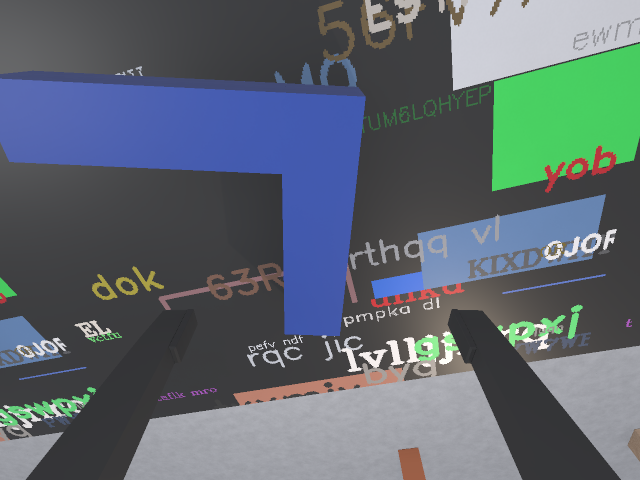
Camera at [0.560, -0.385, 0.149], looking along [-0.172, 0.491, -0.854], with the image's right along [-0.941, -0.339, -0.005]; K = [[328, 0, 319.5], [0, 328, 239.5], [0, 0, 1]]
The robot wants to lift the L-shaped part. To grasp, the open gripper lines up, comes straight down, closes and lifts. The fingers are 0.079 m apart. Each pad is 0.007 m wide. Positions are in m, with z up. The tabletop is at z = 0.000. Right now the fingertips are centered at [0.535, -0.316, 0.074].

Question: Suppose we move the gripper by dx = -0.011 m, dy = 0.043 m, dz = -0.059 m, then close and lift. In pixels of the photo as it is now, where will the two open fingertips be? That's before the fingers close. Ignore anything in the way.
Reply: [239, 297] and [387, 297]

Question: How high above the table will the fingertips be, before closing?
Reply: 0.015 m

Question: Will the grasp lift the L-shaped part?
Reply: Yes.

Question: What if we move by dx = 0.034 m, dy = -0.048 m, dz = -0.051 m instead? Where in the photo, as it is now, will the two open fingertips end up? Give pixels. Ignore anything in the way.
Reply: [167, 96] and [389, 95]

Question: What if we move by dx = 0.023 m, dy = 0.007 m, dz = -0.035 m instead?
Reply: [165, 250] and [361, 250]

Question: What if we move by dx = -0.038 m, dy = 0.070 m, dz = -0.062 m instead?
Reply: [276, 337] and [408, 337]
